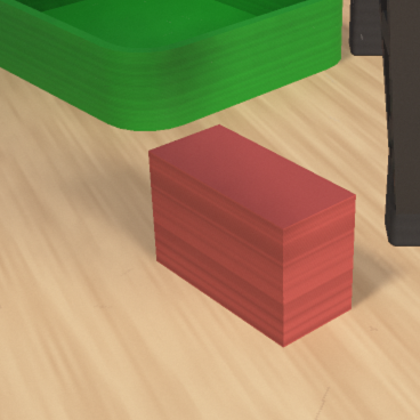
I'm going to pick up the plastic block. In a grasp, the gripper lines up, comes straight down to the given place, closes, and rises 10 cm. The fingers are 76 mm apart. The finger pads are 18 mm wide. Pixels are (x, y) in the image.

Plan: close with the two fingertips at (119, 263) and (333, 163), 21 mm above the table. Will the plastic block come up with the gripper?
Yes.
